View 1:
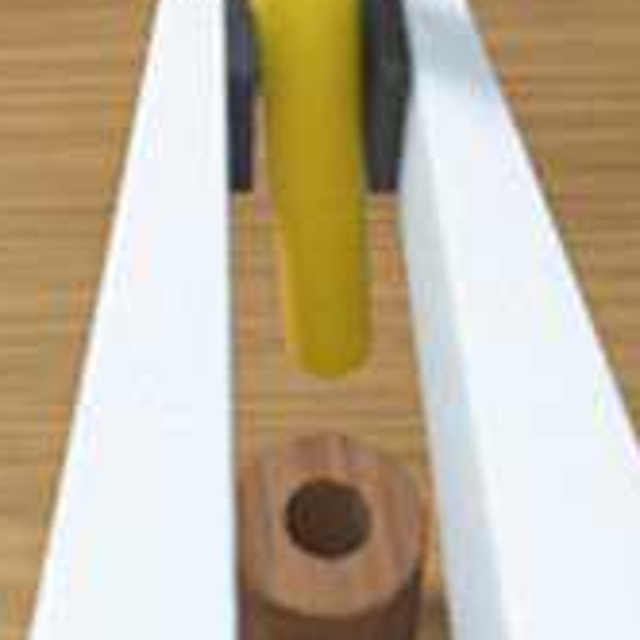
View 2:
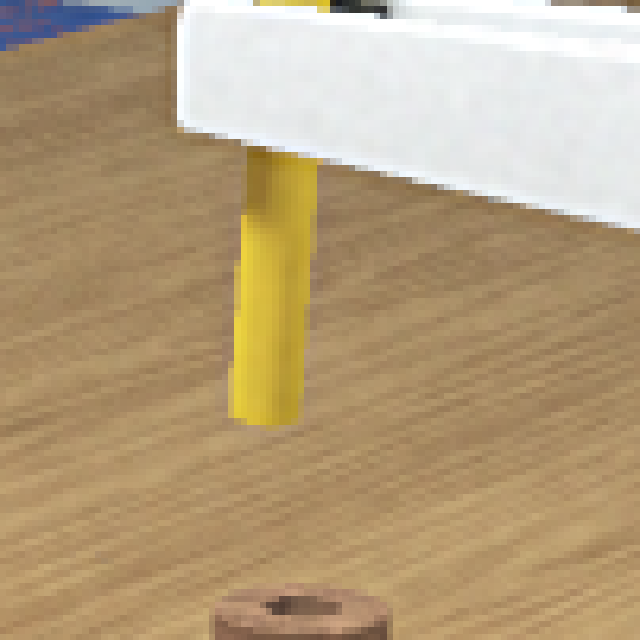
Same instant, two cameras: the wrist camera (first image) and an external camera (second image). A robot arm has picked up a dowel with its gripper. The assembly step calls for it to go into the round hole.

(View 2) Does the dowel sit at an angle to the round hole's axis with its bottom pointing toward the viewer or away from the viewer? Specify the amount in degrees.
7° away
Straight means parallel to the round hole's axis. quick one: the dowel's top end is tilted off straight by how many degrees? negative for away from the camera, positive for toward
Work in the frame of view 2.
+7°
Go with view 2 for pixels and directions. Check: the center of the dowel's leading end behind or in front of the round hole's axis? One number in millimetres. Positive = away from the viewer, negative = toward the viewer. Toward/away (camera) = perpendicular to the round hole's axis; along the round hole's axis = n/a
+2
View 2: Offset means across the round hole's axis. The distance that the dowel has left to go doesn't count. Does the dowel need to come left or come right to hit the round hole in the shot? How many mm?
Right, 4 mm
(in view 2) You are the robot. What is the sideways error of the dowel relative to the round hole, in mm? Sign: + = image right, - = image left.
-4 mm
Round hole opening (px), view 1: (327, 518)
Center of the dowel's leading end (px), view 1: (329, 341)
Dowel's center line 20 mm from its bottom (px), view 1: (318, 192)
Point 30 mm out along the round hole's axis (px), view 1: (338, 292)
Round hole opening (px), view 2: (302, 606)
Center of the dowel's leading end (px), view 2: (265, 414)
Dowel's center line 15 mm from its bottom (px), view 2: (275, 265)
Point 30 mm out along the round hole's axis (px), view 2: (307, 302)
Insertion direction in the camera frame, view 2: [-0.05, 0.95, 0.30]
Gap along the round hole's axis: 18 mm
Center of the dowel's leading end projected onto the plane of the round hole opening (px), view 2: (262, 599)
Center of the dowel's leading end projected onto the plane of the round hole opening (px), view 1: (323, 472)
